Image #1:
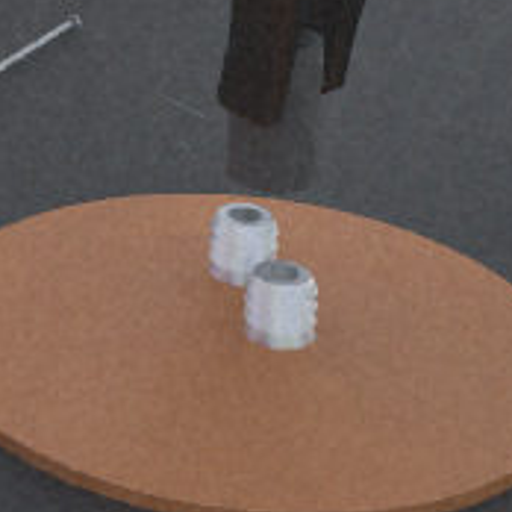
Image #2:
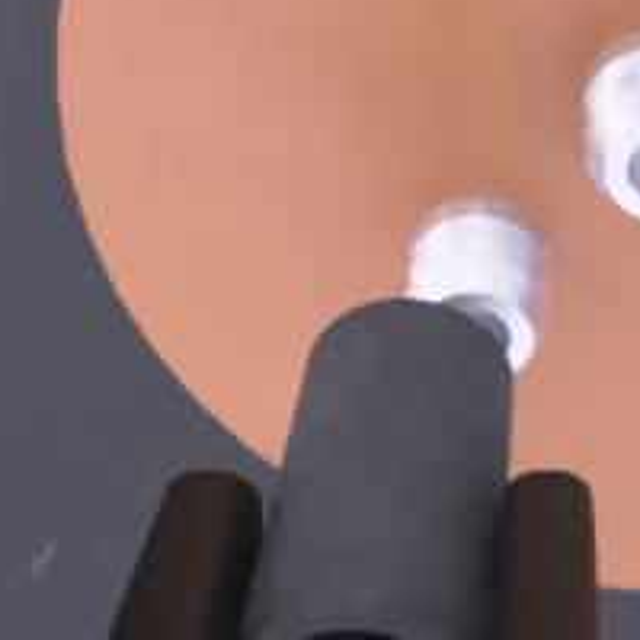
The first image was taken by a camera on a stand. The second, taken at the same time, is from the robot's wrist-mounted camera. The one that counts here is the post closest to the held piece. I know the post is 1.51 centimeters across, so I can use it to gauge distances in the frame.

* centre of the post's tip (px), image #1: [244, 214]
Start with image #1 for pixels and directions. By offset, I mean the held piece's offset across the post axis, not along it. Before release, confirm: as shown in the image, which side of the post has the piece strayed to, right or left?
Right
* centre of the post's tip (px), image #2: [473, 339]
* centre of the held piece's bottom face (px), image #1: [270, 175]
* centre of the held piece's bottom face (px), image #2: [410, 378]
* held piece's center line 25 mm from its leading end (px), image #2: [373, 619]
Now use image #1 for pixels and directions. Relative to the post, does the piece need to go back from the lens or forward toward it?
Forward toward the lens, 3.5 mm.
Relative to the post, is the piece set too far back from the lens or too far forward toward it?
Too far back from the lens, 3.5 mm.
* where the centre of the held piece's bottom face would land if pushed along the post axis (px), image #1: [268, 209]
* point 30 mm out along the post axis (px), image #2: [456, 607]
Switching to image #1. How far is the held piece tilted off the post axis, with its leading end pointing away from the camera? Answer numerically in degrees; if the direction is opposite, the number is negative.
-1
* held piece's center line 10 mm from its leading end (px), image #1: [272, 132]
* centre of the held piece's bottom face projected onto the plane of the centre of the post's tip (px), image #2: [417, 318]
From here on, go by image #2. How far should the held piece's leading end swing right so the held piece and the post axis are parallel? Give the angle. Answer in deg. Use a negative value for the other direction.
-1
